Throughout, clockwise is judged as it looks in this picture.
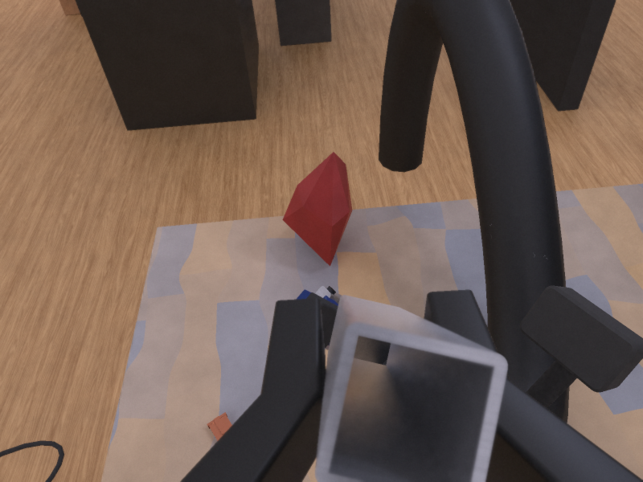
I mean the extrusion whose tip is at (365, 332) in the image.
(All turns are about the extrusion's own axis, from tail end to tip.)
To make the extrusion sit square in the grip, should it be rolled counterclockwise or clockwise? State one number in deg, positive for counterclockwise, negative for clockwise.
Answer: 16
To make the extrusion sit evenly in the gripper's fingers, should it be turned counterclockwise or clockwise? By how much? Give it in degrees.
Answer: counterclockwise, 16°
